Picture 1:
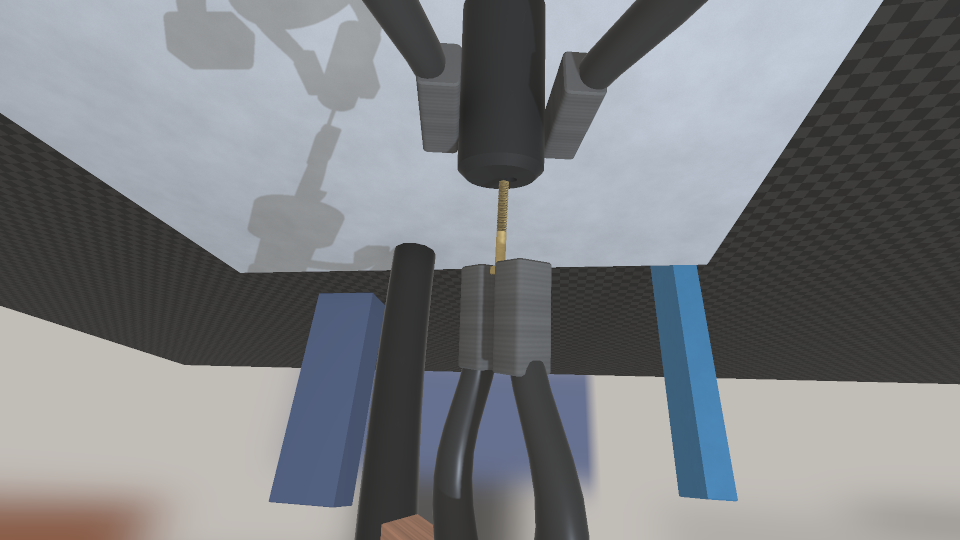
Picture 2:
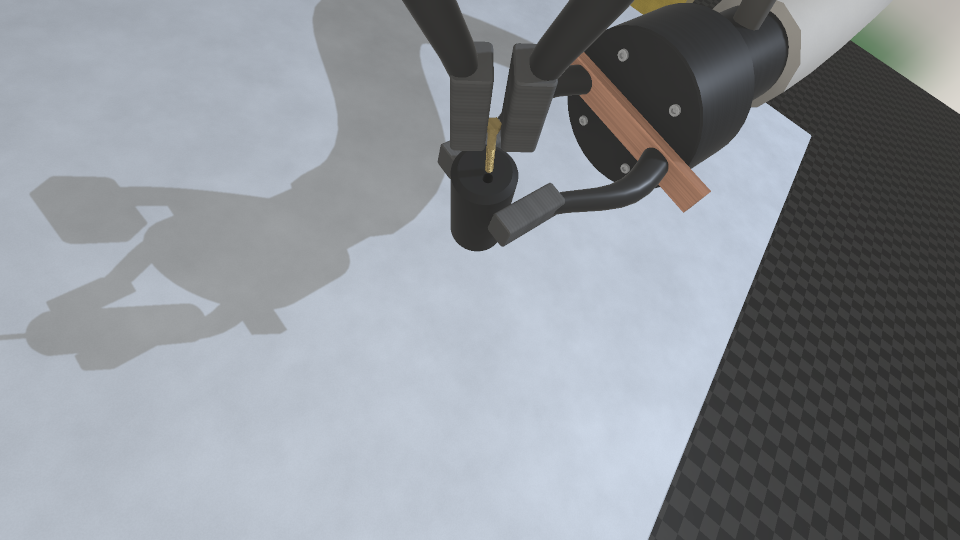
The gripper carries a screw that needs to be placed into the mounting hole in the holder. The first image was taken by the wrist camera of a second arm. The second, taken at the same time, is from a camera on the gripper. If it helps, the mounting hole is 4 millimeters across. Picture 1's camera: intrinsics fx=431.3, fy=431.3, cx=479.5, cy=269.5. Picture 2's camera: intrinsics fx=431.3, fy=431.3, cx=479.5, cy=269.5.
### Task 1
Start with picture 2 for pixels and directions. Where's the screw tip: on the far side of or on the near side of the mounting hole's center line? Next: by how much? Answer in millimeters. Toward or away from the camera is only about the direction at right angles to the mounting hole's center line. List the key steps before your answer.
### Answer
Picture 2: leading end at (489, 169), mounting hole at (487, 178)
Picture 1: leading end at (503, 181), mounting hole at (510, 179)
Let g be the gap along the axis, d the offset away from picture 2's camera, and s the offset to the right in picture 2
s ≈ -0.1 mm
In picture 2 it looks 3.2 mm out along the axis: 0.49 g + 0.87 d = 3.2
In picture 1 it looks 0.6 mm out along the axis: 0.94 g - 0.26 d - 0.21 s = 0.6
Solving: g = 1.4 mm, d = 2.9 mm
Final answer: 2.9 mm to the far side
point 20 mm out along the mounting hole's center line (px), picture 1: (509, 246)
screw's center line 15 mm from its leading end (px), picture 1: (501, 233)
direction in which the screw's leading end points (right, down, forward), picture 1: [0.05, -0.99, 0.10]
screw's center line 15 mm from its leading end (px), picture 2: (491, 145)
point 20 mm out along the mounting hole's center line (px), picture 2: (492, 147)
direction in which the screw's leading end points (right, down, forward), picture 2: [-0.03, 0.29, 0.96]
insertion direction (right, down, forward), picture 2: [-0.07, 0.29, 0.95]
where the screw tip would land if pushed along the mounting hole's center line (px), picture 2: (488, 171)
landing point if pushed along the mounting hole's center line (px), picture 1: (504, 177)
